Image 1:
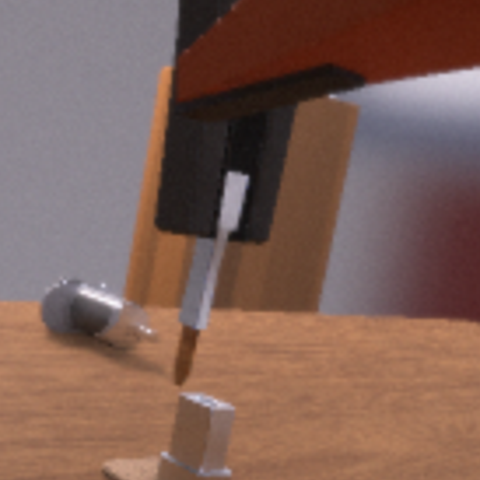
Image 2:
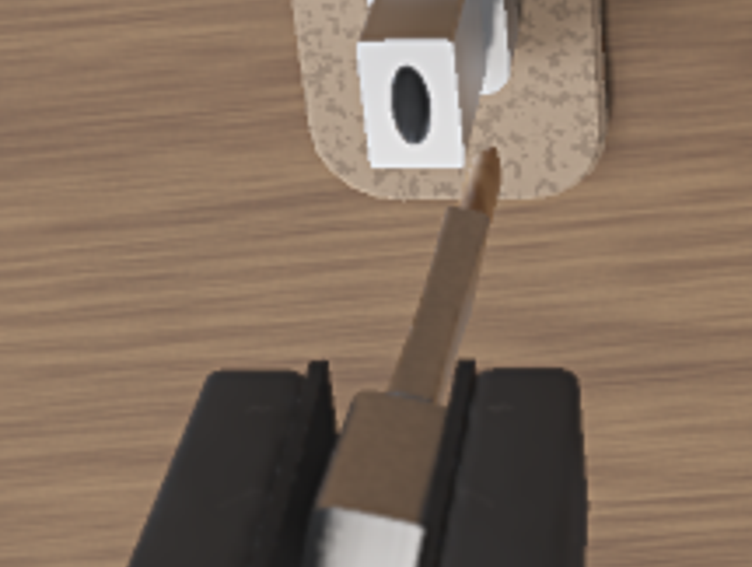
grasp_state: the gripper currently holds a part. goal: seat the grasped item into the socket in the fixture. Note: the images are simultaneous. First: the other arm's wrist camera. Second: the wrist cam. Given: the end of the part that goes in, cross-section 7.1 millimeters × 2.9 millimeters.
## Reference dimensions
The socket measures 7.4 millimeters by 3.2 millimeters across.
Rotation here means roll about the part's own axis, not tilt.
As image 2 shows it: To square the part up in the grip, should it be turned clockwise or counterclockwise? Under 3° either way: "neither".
Counterclockwise

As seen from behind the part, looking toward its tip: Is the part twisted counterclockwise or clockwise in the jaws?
Clockwise
